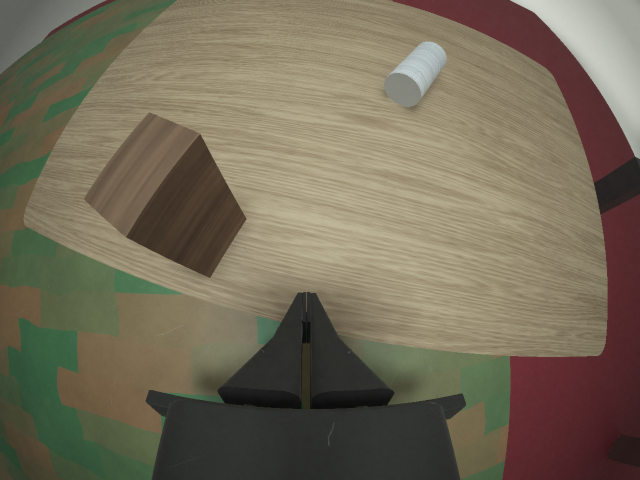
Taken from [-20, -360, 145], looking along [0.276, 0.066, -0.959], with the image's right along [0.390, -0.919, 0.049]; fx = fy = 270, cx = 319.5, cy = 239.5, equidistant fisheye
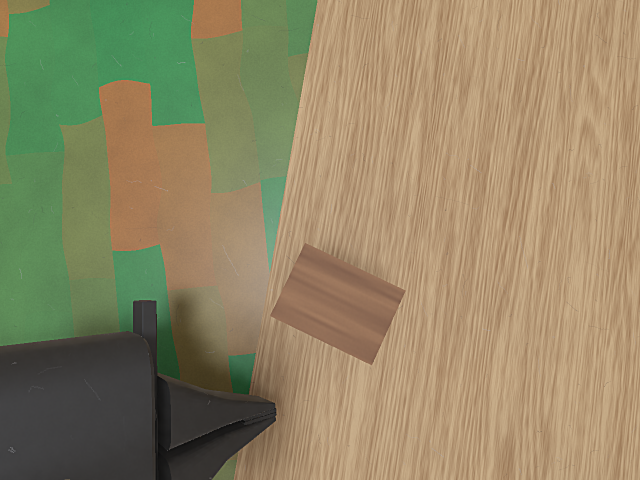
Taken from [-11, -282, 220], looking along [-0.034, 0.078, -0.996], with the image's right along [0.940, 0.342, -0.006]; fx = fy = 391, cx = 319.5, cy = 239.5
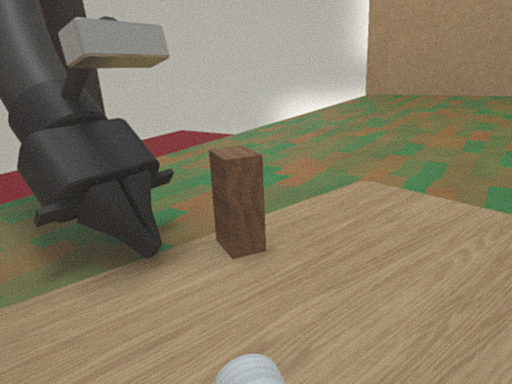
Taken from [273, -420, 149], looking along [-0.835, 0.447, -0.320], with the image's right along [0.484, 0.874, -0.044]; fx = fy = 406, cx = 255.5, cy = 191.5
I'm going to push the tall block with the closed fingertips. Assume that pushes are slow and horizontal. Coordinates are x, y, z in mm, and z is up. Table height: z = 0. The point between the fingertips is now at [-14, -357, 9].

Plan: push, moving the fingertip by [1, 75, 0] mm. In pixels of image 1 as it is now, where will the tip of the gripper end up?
[184, 244]

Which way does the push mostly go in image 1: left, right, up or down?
left

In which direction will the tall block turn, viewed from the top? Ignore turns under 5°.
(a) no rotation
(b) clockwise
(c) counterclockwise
b
